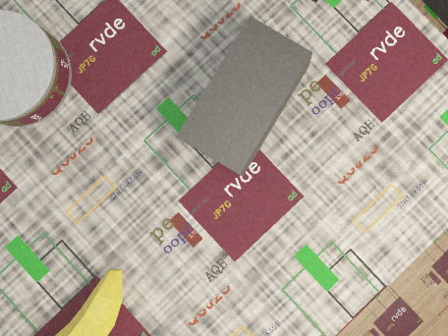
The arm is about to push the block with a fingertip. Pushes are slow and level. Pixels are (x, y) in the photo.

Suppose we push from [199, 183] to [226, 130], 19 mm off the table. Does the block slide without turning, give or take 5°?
Yes.
